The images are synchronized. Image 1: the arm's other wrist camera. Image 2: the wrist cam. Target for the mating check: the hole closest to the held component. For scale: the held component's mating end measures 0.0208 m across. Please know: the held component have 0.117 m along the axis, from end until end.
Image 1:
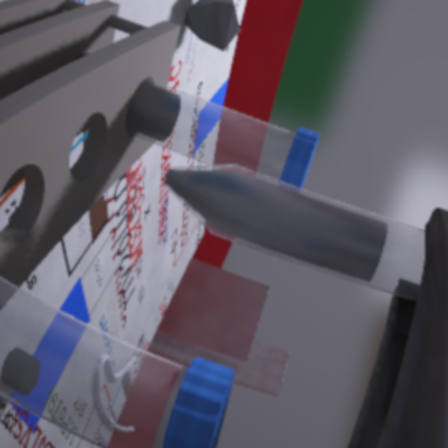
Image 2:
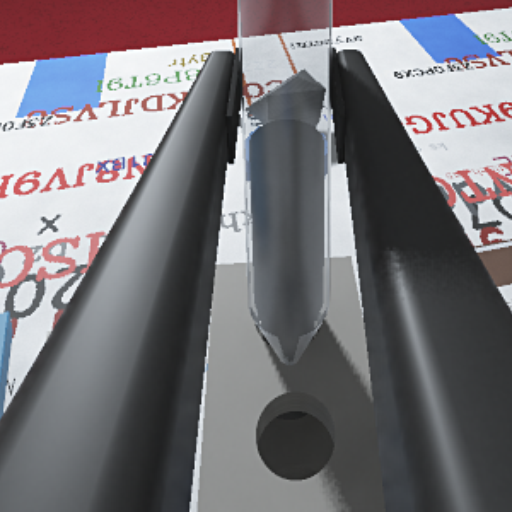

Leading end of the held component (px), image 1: (165, 175)
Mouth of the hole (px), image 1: (89, 147)
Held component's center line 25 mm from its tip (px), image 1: (244, 206)
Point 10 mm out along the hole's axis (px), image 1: (115, 159)
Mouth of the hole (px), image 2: (295, 433)
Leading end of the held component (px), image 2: (289, 355)
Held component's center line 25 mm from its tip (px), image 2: (288, 278)
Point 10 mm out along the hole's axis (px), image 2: (295, 405)
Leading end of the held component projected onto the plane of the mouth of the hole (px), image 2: (290, 432)
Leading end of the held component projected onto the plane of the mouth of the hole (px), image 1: (89, 143)
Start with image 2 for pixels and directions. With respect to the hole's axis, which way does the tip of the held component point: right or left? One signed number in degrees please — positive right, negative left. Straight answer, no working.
0
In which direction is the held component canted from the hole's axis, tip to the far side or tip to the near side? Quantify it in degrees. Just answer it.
1° to the far side
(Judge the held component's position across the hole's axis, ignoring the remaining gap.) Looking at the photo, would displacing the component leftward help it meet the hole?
No
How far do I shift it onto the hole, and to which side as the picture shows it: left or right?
1.3 mm to the right
